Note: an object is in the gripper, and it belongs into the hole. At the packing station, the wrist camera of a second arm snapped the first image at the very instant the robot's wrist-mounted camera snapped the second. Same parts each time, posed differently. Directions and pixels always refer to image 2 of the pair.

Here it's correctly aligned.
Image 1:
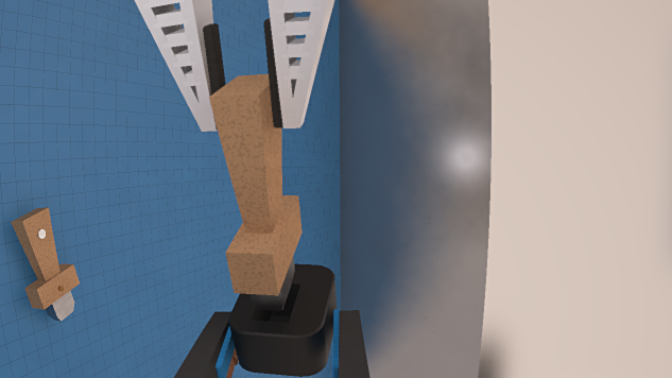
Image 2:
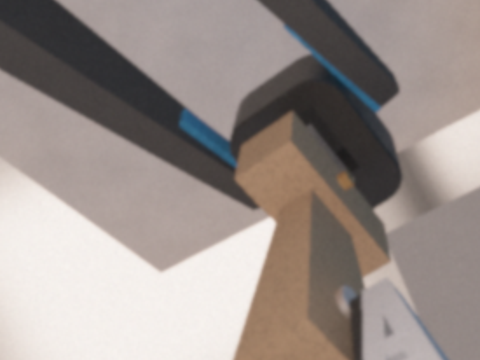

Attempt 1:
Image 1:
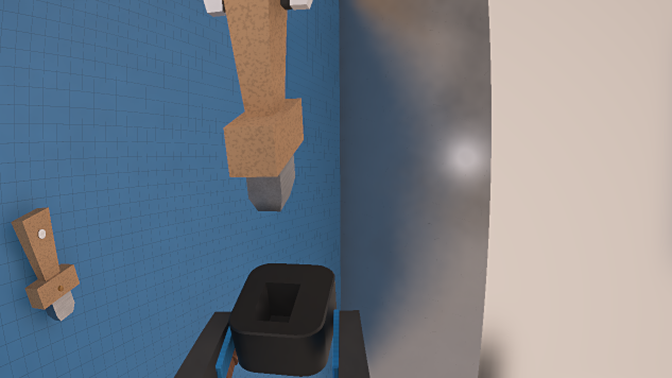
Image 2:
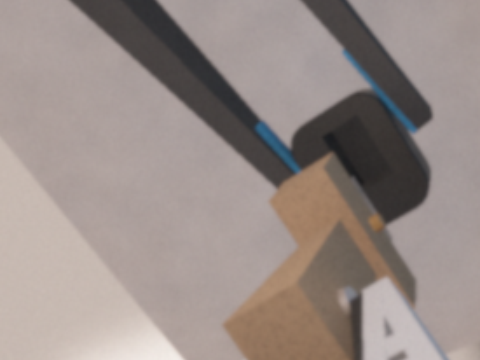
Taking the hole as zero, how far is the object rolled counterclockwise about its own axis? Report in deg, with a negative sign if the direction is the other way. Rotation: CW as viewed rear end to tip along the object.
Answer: -0.1
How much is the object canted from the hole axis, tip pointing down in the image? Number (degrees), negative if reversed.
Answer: -3.2
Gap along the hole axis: 29.5 mm

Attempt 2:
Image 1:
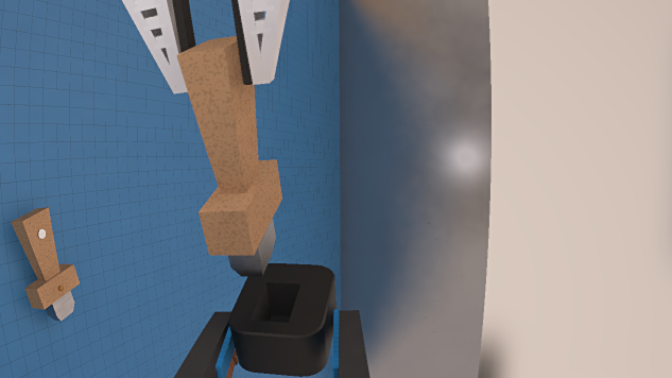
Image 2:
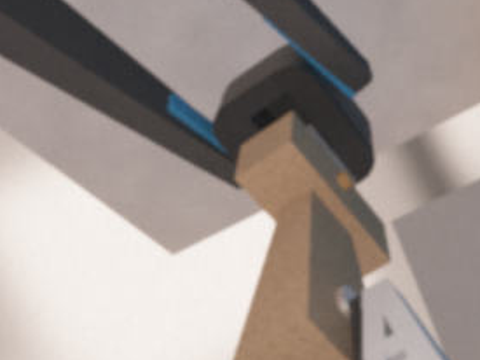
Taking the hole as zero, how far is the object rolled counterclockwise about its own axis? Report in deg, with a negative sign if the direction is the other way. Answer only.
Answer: -0.1
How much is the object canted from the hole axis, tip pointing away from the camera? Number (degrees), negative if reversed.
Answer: 1.3
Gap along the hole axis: 11.7 mm

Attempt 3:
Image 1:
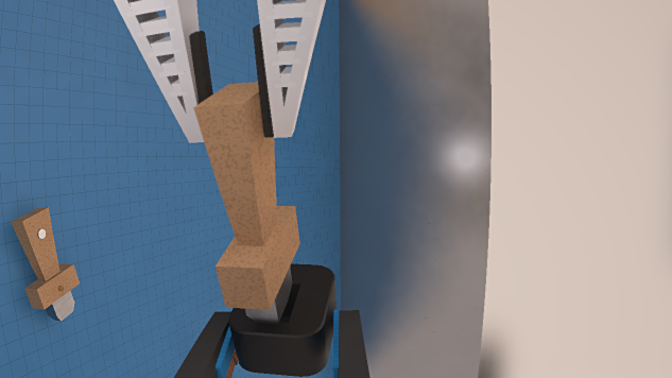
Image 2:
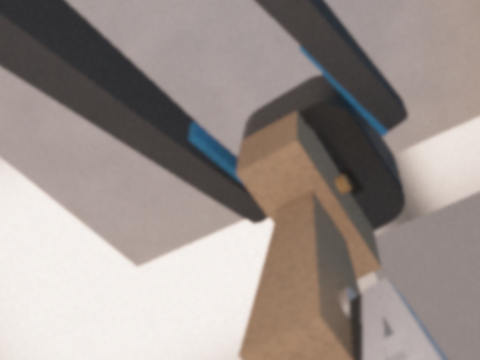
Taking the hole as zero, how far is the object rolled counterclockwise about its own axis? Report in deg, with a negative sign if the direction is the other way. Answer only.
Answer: -2.4
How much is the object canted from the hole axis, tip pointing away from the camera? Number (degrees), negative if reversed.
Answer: 0.5
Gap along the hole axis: 0.3 mm

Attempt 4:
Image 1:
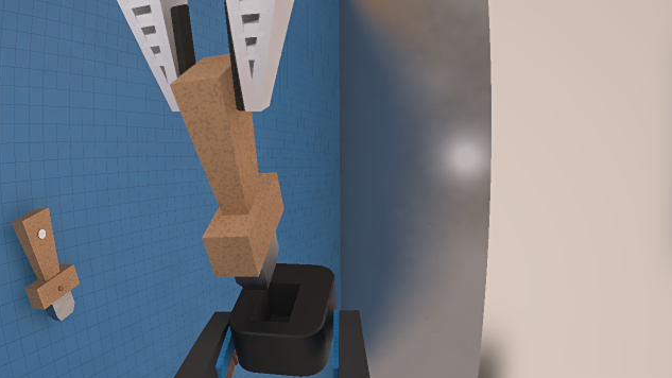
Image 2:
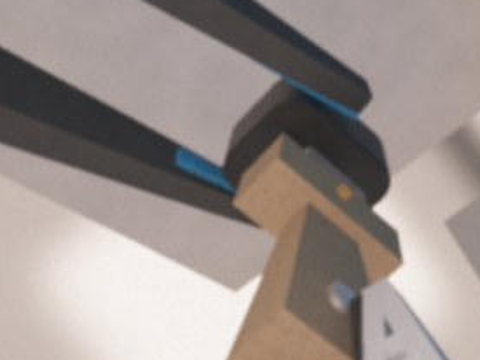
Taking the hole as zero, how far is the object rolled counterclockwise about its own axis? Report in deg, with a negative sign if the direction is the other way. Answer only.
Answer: 0.4
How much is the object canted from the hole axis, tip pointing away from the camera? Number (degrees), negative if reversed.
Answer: 5.4
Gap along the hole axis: 7.3 mm

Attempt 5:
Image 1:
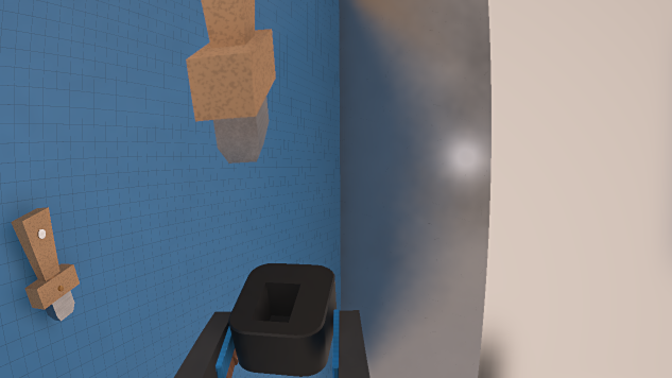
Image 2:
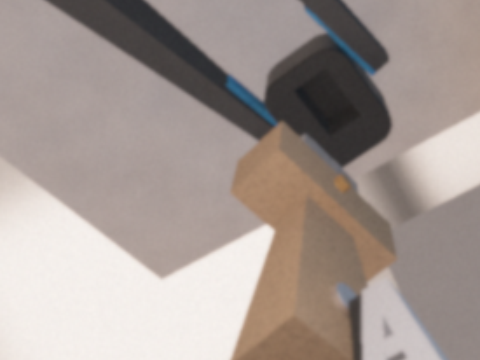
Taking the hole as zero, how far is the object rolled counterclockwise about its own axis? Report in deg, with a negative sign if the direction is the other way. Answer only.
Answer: 7.4
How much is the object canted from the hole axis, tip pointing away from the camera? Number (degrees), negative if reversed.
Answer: 0.4
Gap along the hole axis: 51.7 mm
